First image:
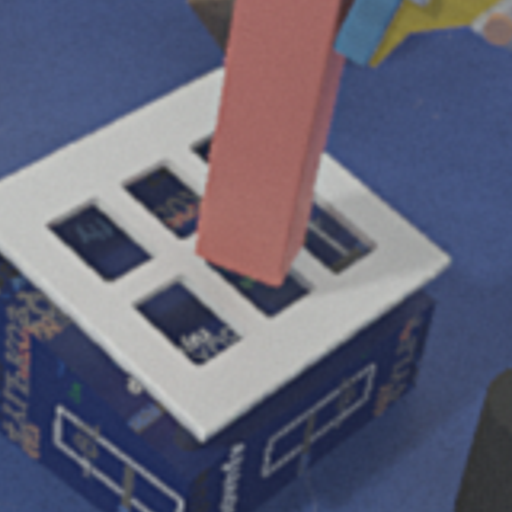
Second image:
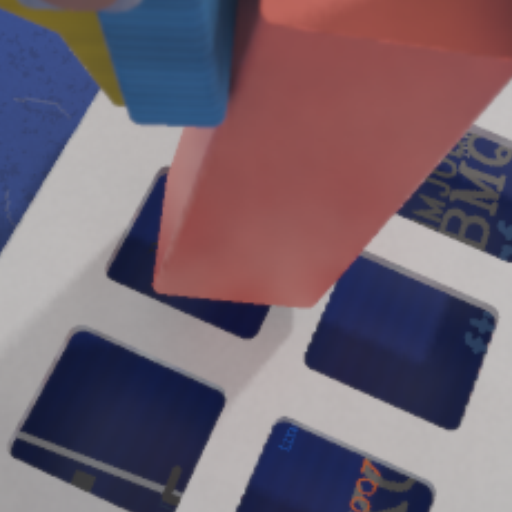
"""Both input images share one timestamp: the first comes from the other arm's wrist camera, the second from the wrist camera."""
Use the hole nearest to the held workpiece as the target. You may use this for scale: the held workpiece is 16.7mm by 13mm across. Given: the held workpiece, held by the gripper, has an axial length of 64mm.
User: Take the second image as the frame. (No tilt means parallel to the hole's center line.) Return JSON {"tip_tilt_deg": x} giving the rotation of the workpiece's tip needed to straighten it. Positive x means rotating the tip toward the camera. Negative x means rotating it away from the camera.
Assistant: {"tip_tilt_deg": 3}
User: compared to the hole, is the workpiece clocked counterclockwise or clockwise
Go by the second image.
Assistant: counterclockwise
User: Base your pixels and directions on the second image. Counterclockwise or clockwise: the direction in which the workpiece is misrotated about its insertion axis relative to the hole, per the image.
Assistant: counterclockwise
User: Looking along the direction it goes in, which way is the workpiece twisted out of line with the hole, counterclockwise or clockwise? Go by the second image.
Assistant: It's twisted 20° counterclockwise out of line.
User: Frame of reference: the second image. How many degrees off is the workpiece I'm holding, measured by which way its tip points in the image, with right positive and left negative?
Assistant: -8°
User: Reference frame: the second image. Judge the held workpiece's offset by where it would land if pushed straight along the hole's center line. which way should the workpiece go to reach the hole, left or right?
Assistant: left
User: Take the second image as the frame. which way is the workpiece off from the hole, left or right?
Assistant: right
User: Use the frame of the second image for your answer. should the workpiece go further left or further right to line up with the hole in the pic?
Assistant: further left
